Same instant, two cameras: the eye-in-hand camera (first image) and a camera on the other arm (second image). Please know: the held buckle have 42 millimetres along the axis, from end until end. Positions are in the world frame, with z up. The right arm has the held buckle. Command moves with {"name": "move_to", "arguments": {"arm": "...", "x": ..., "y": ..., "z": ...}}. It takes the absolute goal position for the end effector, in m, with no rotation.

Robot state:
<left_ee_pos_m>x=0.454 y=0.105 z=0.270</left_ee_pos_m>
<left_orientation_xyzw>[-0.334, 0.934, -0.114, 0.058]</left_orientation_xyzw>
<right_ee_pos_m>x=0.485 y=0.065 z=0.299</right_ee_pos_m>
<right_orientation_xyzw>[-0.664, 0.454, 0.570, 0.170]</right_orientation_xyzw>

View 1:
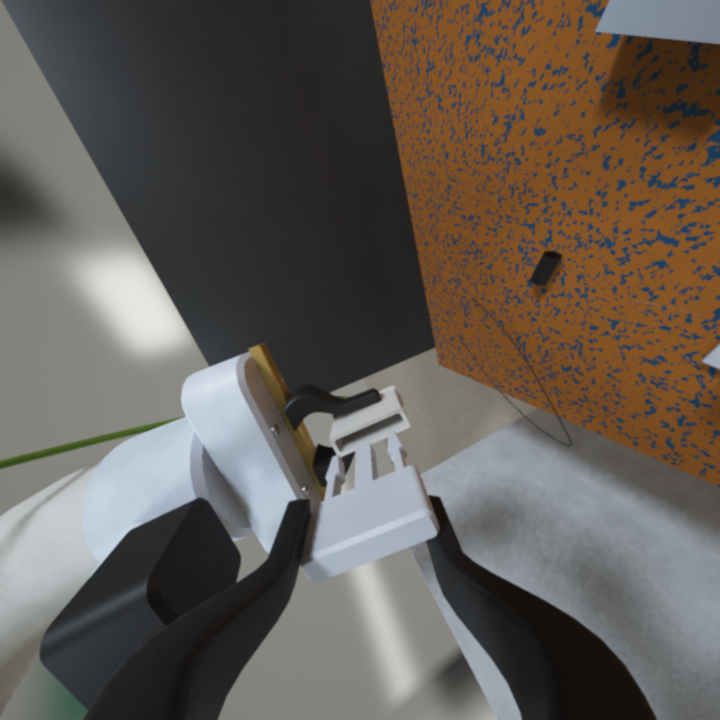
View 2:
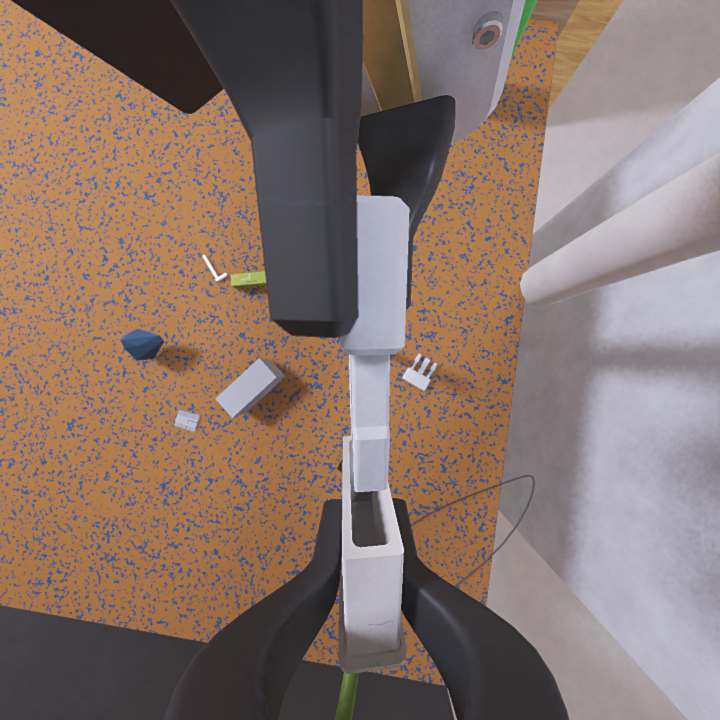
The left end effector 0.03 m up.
{"name": "move_to", "arguments": {"arm": "left", "x": 0.454, "y": 0.105, "z": 0.300}}
